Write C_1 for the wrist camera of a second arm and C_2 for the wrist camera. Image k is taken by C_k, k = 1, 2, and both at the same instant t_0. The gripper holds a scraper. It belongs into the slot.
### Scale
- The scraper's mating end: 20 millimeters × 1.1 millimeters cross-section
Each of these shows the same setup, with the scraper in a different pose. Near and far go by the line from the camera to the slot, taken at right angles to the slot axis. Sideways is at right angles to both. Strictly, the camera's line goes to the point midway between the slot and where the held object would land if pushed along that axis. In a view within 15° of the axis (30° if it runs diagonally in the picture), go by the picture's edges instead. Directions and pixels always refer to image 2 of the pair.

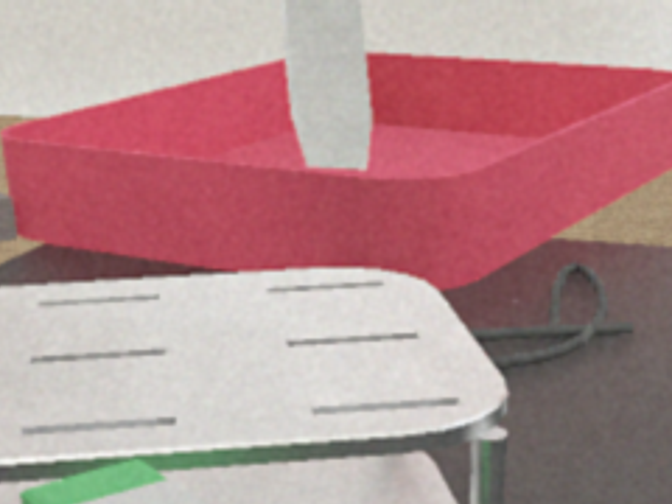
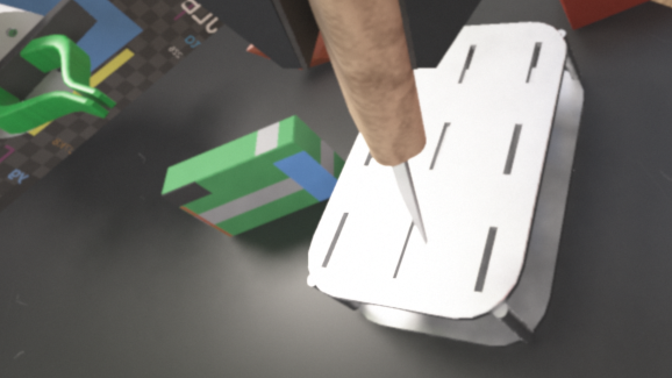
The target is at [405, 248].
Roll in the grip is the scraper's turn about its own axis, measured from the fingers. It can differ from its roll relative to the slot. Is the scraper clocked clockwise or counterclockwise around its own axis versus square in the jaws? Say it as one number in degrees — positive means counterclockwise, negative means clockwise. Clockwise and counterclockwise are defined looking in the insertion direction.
+30
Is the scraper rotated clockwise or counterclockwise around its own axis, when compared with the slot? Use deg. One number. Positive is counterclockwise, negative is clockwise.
+44
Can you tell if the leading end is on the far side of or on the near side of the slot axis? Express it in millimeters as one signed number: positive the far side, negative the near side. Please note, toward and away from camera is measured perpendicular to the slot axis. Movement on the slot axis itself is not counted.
-14.5
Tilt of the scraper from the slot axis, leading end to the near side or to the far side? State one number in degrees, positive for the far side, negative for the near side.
+16

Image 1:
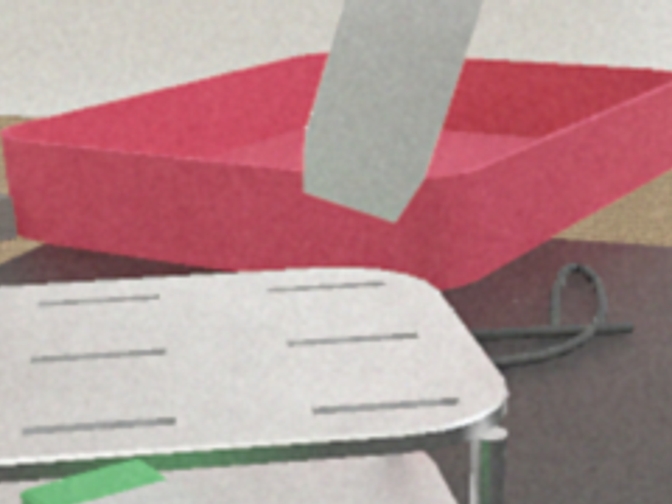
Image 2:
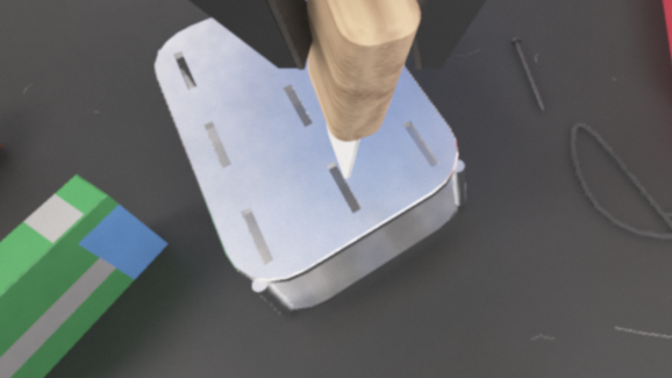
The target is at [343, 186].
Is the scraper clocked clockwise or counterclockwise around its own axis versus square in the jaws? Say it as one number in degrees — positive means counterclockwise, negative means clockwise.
+25
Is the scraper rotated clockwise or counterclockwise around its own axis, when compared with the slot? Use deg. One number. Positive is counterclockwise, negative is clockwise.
-7
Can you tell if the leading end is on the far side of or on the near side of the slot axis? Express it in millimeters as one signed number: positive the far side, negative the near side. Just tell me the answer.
+0.3
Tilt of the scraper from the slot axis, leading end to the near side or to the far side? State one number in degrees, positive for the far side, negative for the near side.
+19

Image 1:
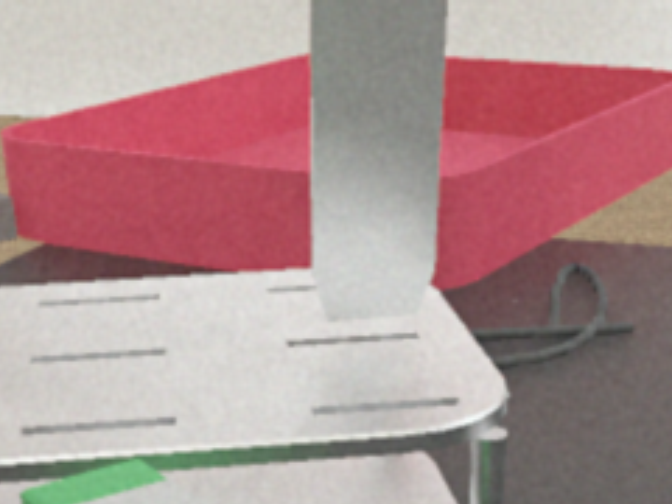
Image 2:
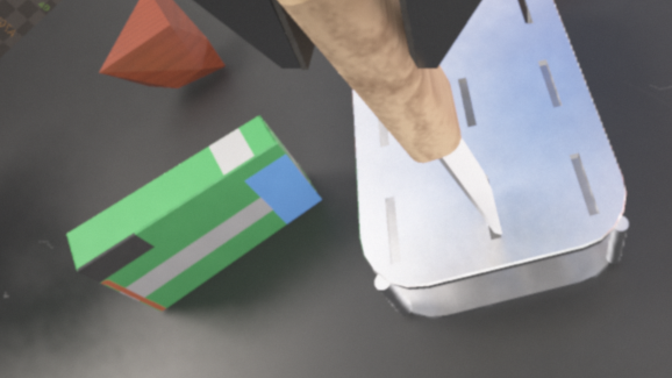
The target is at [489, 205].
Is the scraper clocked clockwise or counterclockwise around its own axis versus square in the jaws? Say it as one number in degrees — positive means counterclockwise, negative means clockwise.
+13
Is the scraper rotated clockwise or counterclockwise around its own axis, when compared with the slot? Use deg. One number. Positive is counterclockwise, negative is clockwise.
+1
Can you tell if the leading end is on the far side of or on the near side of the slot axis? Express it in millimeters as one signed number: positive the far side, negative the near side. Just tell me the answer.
-3.6

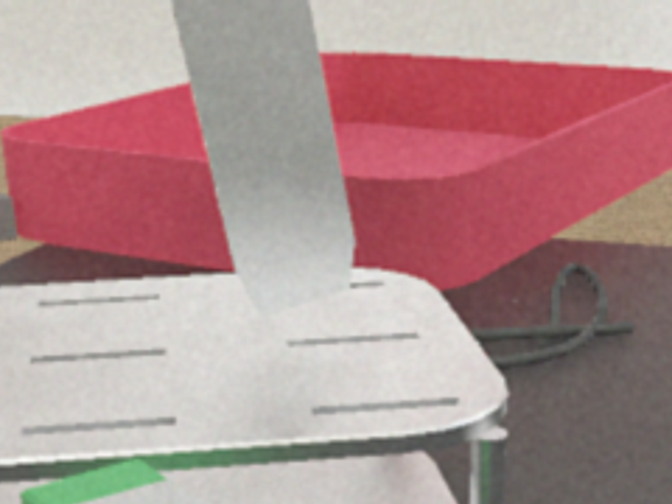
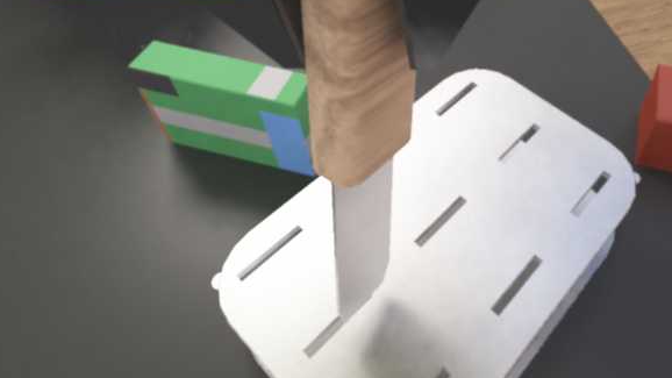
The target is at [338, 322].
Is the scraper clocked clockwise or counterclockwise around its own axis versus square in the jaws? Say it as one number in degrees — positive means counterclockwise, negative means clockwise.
-30
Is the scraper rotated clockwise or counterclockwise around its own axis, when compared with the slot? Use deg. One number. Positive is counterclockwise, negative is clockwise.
+8
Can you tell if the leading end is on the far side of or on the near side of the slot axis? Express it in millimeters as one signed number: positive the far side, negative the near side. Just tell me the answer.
+0.3
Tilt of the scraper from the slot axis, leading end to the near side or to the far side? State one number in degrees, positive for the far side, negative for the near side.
-9

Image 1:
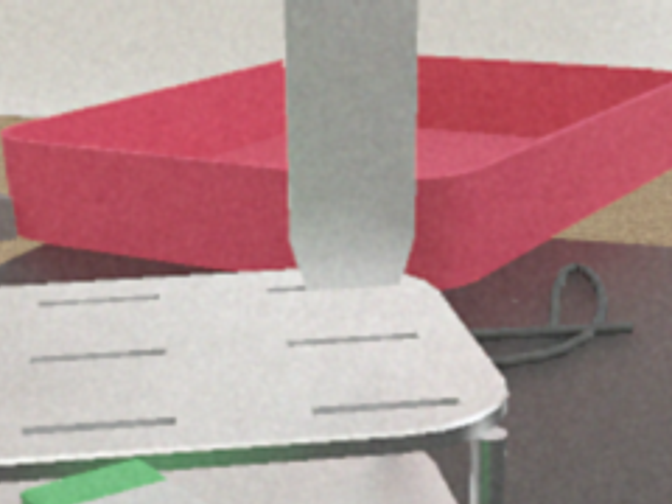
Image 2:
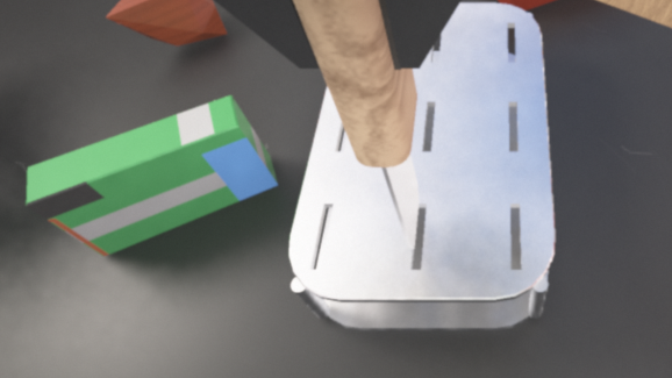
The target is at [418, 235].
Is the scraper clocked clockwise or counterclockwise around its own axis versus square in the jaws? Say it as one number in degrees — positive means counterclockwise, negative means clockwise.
0
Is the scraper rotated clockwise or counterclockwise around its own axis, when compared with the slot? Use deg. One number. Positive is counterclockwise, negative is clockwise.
0
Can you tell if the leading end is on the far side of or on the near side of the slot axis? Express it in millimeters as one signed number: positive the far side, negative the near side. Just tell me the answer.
0.0
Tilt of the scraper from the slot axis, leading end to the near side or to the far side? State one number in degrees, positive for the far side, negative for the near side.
0

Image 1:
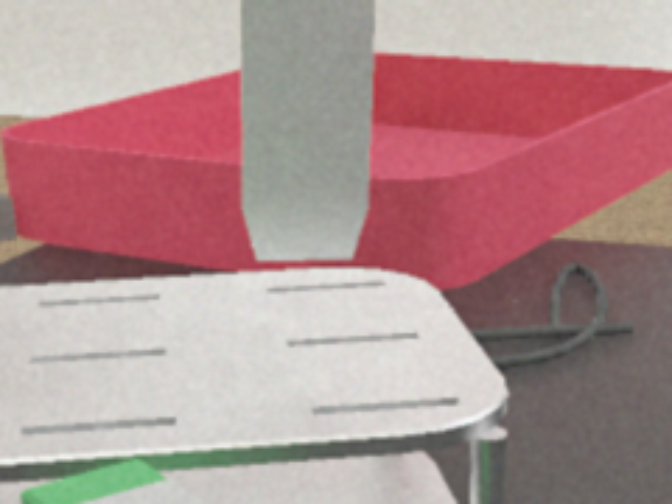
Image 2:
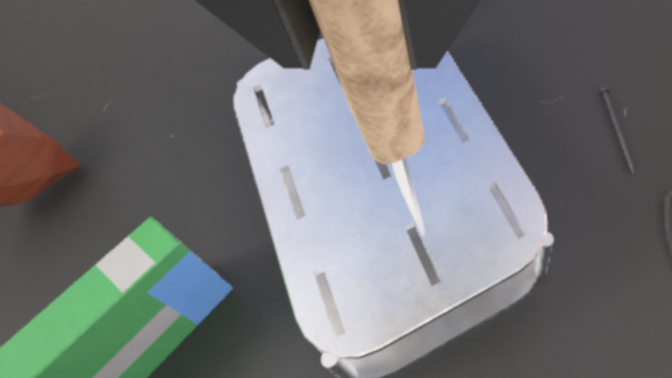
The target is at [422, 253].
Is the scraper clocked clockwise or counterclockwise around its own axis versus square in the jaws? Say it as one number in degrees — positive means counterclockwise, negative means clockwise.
+28
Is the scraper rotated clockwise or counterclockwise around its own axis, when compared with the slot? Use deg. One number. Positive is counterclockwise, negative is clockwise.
0
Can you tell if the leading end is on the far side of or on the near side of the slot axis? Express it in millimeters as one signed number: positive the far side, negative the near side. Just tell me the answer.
+7.7
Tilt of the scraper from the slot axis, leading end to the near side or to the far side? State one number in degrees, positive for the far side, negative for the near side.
+2
